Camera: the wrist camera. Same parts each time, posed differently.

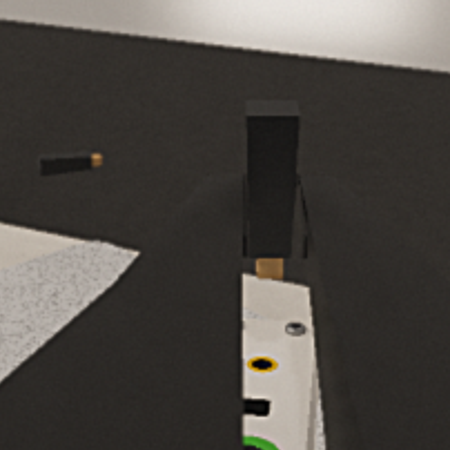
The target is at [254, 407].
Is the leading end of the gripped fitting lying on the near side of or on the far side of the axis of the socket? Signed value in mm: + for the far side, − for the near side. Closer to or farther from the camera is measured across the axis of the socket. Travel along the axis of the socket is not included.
10.8

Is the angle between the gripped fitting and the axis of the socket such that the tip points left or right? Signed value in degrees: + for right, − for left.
1

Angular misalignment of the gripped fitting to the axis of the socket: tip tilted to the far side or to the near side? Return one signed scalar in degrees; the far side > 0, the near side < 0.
0
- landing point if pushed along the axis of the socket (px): [266, 376]
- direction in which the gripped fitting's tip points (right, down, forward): [-0.01, 0.96, 0.29]
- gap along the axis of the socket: 21.6 mm

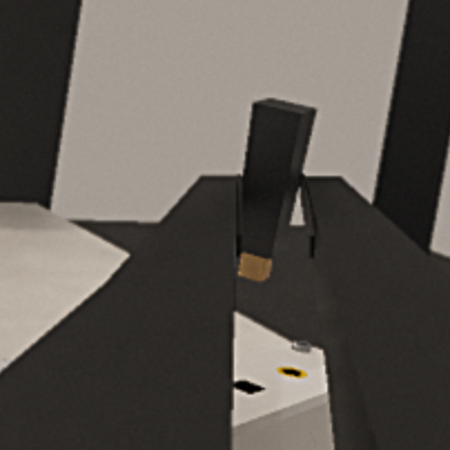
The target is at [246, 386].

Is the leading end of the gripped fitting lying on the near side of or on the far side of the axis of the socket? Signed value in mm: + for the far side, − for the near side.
2.2

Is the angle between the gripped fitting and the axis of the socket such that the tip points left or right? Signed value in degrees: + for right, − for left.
-1

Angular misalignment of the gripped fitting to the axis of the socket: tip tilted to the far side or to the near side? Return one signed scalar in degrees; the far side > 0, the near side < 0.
5
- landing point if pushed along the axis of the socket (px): [236, 380]
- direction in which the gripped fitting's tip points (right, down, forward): [-0.18, 0.97, 0.16]
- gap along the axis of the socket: 20.2 mm

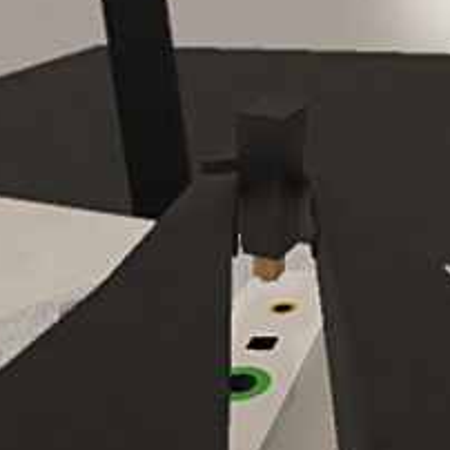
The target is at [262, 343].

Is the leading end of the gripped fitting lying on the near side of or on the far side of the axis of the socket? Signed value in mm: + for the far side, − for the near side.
-5.3

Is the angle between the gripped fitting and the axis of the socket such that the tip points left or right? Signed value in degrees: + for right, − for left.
-7

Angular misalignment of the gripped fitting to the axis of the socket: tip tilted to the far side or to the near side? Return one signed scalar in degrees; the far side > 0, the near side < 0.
2
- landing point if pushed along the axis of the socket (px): [278, 354]
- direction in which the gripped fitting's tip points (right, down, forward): [-0.01, 0.96, 0.29]
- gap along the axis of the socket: 16.7 mm

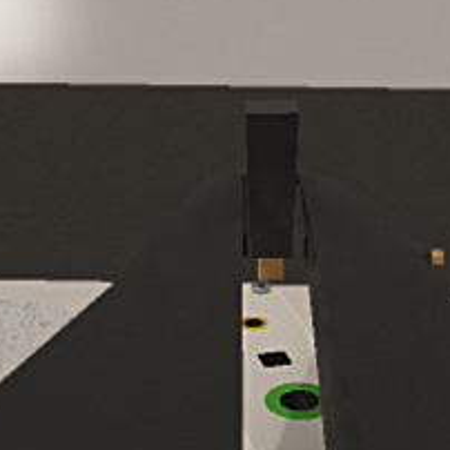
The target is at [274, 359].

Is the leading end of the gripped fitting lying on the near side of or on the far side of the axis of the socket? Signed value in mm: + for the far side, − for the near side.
2.5

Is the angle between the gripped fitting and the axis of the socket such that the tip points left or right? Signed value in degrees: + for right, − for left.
0

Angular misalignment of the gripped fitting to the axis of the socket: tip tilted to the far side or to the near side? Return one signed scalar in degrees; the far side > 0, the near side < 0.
-1
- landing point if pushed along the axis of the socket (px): [270, 352]
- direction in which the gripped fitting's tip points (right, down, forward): [0.00, 0.97, 0.25]
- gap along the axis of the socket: 15.9 mm

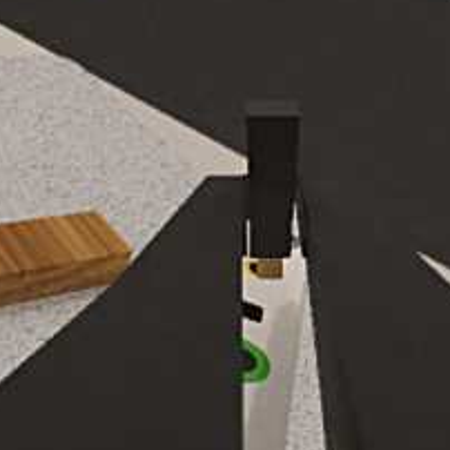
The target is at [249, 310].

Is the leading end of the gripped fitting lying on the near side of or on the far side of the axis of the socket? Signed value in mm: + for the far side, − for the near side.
-4.2

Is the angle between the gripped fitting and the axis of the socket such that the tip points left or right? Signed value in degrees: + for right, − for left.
20

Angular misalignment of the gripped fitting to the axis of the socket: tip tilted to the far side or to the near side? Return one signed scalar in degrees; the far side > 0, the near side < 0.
-5
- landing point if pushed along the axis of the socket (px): [247, 324]
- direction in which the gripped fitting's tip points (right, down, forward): [-0.01, 0.96, 0.29]
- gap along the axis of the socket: 12.3 mm

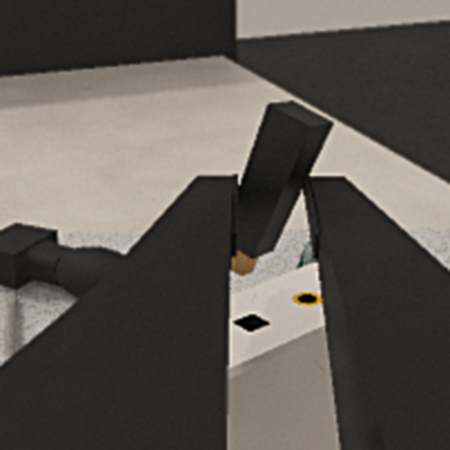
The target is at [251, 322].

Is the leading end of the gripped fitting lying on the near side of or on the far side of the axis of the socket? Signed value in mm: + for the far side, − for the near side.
-4.1

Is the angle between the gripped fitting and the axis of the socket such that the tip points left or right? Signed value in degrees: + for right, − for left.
-21

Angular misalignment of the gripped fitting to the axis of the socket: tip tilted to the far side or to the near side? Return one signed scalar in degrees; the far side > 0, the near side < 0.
0
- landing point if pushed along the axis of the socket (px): [237, 333]
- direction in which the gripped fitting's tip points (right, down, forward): [-0.36, 0.90, 0.26]
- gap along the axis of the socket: 13.4 mm

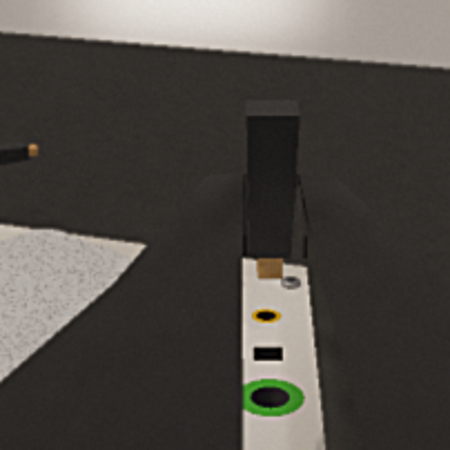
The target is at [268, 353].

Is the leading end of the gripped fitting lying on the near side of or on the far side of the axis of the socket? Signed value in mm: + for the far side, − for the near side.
0.0

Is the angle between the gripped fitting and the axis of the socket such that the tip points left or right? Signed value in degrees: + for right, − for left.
0

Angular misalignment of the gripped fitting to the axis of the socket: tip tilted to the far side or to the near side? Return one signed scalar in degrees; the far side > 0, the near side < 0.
0
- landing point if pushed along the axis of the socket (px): [268, 353]
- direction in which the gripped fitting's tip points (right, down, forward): [-0.01, 0.96, 0.29]
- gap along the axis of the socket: 16.7 mm

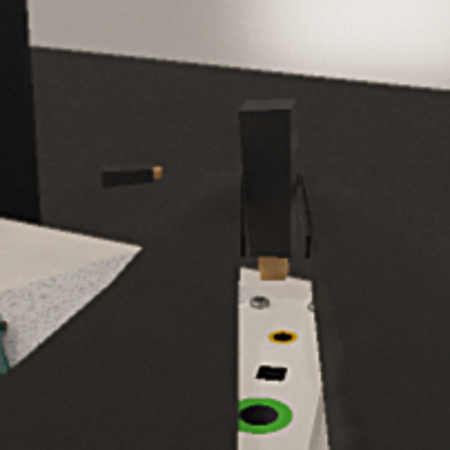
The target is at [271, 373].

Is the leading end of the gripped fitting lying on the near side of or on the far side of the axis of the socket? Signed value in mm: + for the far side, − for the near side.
-2.9

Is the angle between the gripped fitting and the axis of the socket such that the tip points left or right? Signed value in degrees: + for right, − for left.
2

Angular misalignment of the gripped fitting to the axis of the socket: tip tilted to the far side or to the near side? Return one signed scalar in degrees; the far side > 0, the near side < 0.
-4
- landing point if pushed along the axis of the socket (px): [274, 380]
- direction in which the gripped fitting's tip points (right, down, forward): [0.04, 0.98, 0.19]
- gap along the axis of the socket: 21.4 mm
